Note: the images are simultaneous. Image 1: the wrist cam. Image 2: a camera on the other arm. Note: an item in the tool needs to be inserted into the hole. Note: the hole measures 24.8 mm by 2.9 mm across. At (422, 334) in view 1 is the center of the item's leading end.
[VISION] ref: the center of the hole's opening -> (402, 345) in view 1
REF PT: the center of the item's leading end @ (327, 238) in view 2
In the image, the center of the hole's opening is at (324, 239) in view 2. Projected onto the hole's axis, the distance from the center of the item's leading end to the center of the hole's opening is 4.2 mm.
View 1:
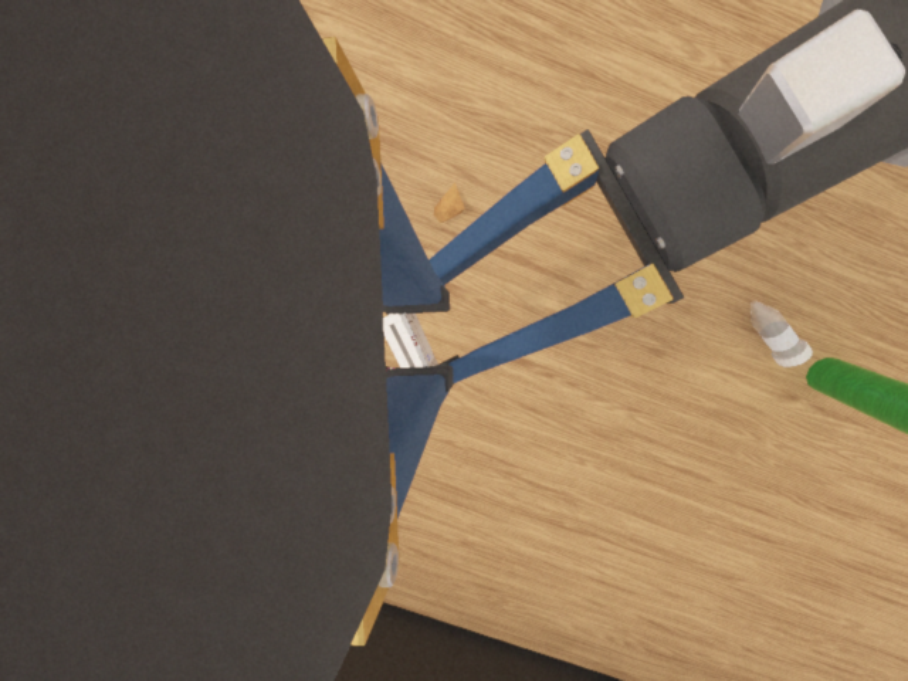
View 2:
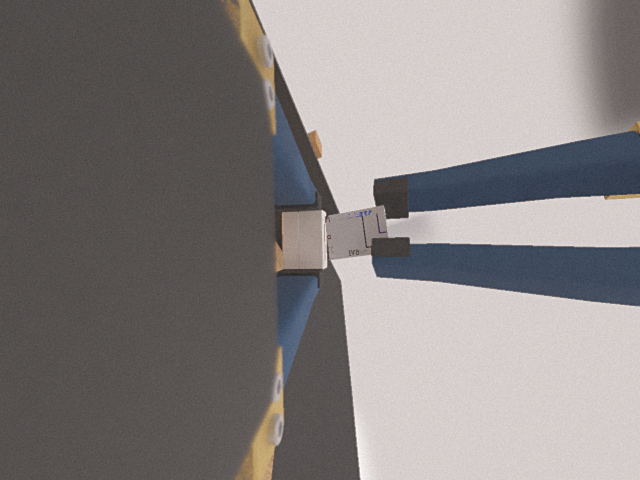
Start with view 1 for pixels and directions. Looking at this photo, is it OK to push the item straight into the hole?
Not yet. Tilt the item's back end 4 degrees toward the top of the picture and 10 degrees to the far side, pivoting on its leading end. Twist it 4 degrees counterclockwise, as seen from its back end. Move the item 3.5 mm toward the bottom of the picture and 13.1 mm to the far side. Then slide it straight in.

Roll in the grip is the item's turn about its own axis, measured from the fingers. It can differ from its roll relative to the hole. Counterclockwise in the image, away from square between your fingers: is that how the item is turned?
Yes

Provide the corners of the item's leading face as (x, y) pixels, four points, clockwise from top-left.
(410, 312), (414, 311), (434, 355), (430, 357)

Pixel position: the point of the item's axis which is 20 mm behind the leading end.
(417, 338)

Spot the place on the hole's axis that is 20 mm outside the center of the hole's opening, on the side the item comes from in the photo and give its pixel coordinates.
(387, 348)

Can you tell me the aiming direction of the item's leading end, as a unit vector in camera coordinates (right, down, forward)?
[0.02, -0.10, 0.99]

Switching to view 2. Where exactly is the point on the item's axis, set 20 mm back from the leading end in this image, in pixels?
(363, 232)

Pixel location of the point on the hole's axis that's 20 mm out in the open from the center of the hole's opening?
(358, 238)

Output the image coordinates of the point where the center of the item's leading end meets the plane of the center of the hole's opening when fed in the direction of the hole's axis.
(319, 238)

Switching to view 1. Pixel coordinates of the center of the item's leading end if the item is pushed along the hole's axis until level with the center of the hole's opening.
(425, 334)
